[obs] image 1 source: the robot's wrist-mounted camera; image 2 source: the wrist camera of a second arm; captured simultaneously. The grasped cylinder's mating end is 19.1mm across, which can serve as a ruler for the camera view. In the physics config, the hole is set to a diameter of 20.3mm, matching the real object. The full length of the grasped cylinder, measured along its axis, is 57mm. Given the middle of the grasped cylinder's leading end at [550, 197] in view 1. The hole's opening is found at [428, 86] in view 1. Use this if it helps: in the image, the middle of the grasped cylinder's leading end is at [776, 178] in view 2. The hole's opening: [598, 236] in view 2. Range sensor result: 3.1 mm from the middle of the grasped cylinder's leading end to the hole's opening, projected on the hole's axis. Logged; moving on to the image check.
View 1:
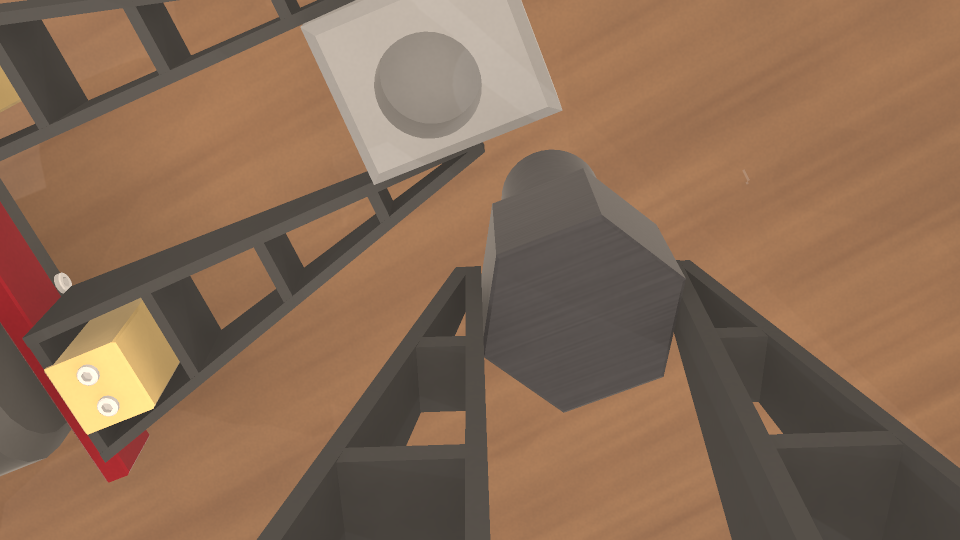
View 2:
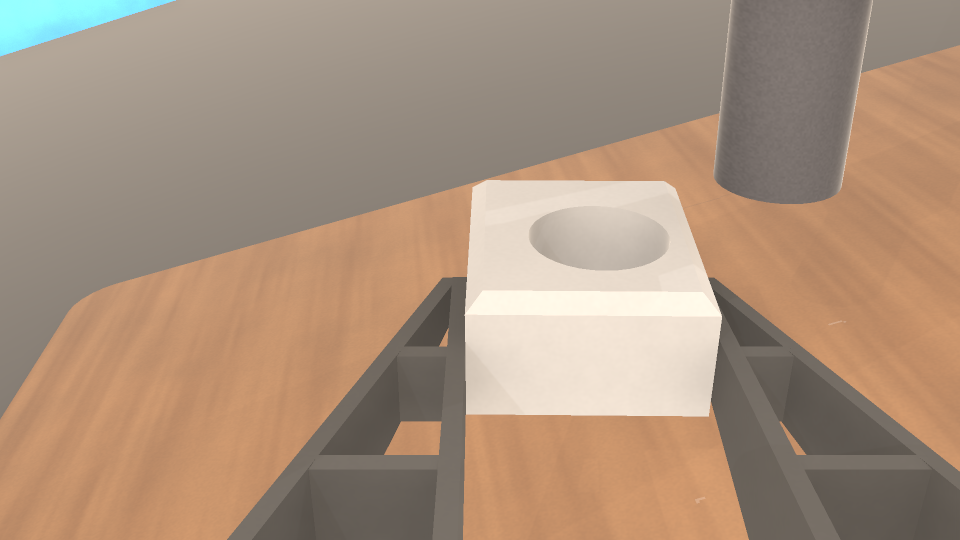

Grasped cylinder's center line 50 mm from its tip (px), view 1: [577, 298]
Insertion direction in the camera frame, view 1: [-0.01, -0.38, 0.93]
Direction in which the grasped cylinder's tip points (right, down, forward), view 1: [-0.02, -0.36, 0.93]
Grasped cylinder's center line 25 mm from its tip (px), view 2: [798, 16]
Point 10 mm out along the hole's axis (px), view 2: [602, 172]
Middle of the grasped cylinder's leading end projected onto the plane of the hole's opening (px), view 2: [773, 196]
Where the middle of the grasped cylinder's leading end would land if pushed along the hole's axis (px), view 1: [549, 192]
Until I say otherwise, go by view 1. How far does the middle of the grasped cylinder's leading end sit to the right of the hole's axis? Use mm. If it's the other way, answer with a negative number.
22.4
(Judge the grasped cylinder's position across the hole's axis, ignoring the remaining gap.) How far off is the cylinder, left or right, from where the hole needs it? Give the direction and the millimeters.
22.4 mm right
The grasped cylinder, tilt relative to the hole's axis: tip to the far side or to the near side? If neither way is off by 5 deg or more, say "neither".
neither
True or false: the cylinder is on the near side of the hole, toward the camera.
False
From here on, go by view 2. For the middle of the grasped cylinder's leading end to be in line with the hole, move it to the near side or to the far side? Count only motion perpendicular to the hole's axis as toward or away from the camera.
Near side
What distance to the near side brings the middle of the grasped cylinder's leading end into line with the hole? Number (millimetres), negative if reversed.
19.4
